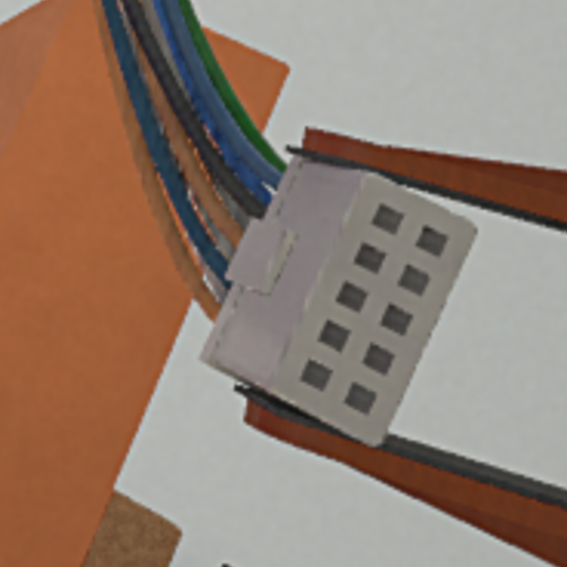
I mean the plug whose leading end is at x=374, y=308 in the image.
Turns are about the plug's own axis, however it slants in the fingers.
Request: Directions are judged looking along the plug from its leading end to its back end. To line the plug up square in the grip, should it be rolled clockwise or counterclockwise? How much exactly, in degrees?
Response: counterclockwise, 11.7°
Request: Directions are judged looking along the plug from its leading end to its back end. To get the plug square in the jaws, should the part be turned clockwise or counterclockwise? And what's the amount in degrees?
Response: counterclockwise, 11.7°
